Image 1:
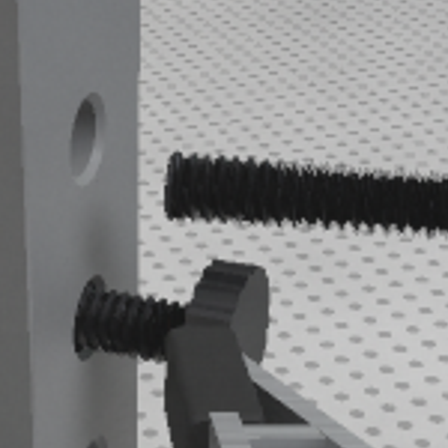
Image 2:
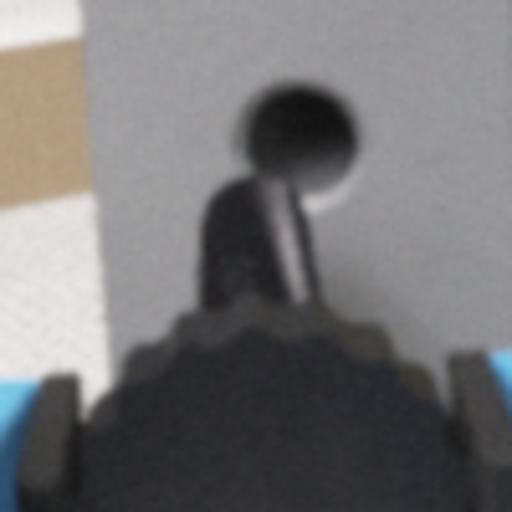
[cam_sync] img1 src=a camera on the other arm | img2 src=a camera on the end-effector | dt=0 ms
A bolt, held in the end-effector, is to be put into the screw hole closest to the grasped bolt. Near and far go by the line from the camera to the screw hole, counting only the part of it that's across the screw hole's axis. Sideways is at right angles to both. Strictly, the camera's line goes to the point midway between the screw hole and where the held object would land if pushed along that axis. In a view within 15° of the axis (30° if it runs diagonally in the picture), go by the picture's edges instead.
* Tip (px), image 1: [170, 185]
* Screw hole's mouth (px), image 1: [88, 139]
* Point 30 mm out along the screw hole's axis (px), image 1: [348, 175]
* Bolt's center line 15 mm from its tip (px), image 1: [305, 195]
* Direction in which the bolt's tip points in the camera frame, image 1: [-0.97, -0.10, 0.22]
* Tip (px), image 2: [254, 224]
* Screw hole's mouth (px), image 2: [299, 146]
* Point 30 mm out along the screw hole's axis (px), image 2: [234, 256]
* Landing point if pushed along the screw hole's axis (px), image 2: [275, 188]
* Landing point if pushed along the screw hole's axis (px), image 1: [81, 172]

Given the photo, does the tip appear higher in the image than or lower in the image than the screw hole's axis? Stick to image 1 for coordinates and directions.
Lower

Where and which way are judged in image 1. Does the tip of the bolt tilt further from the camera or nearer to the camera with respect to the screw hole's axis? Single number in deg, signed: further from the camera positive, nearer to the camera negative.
-9

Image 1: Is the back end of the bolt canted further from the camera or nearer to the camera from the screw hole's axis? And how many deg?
9 deg further

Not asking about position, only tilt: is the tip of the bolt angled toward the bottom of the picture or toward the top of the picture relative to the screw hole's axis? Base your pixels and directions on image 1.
Down

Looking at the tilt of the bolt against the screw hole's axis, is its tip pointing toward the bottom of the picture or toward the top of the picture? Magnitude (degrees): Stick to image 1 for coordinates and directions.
4 deg down

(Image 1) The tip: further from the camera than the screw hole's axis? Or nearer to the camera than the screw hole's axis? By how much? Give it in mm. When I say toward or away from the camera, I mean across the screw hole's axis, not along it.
0.5 mm nearer
